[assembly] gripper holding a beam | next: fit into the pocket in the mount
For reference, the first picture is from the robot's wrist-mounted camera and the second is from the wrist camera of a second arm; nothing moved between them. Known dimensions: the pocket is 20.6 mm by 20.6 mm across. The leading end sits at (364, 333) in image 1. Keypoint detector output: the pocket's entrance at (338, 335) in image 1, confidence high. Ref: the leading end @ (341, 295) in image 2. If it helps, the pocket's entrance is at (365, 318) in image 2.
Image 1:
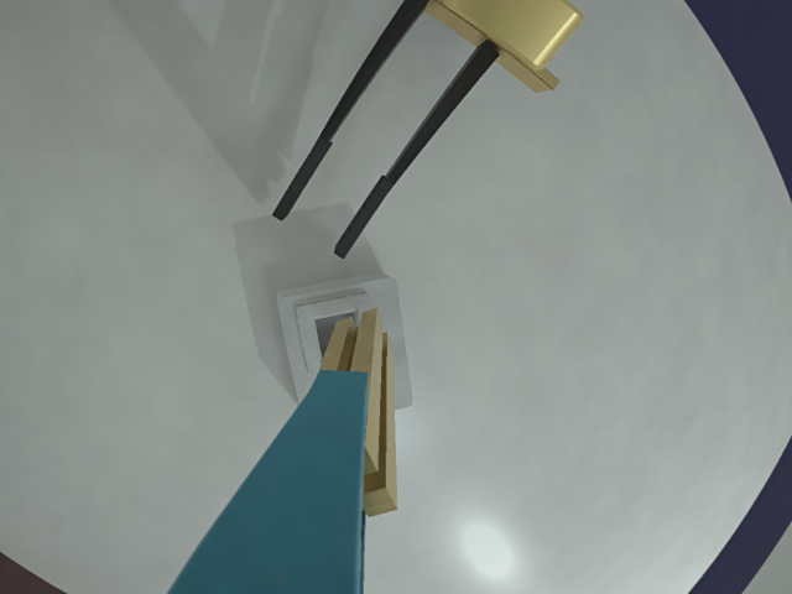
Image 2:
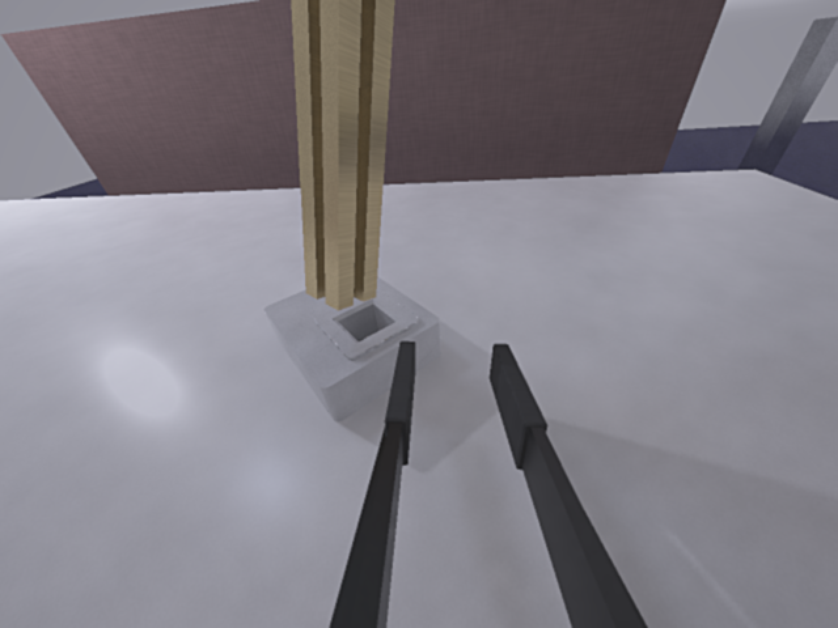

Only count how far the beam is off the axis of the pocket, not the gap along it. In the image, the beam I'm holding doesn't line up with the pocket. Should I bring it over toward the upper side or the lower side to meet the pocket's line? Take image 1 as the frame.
lower
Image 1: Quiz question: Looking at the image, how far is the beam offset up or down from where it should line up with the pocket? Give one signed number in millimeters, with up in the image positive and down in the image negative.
+6 mm
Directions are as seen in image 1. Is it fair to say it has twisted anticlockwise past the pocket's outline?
Yes
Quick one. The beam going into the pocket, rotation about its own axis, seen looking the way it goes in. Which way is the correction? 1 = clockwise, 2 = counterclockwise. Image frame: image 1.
1
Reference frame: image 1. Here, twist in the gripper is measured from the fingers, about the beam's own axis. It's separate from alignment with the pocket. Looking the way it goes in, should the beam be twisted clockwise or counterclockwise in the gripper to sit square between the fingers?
It should be twisted clockwise in the gripper.
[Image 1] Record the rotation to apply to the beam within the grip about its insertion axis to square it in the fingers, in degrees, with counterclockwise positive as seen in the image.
-23°
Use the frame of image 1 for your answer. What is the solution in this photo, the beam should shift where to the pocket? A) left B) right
A
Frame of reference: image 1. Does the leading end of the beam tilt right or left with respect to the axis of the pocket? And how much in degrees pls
Right, 15 degrees
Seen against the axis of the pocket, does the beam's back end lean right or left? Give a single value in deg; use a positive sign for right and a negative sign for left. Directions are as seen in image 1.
-15
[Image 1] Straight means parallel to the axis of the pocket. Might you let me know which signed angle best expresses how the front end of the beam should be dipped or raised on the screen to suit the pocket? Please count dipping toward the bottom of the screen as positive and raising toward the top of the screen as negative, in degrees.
+4°
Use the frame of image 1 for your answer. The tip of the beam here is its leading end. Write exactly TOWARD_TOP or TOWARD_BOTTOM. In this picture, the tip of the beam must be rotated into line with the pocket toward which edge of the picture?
TOWARD_BOTTOM
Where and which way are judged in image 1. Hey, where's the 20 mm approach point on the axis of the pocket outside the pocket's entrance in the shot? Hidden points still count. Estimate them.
(345, 347)
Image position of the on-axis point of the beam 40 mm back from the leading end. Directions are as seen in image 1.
(359, 368)
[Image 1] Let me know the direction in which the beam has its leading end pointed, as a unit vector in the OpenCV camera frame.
[-0.02, -0.24, 0.97]
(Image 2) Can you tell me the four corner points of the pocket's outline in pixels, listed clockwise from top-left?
(336, 318), (372, 301), (395, 319), (358, 339)
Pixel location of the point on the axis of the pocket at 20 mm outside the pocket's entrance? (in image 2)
(357, 283)
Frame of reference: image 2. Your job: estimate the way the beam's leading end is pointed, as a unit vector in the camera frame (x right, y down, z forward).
[-0.12, 0.88, 0.46]
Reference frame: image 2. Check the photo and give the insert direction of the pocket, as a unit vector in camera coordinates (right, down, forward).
[0.07, 0.78, 0.62]
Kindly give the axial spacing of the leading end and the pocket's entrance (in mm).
21 mm
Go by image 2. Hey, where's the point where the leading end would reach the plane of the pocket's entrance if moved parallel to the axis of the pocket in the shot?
(351, 332)
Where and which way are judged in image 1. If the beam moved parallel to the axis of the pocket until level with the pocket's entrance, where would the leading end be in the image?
(356, 323)
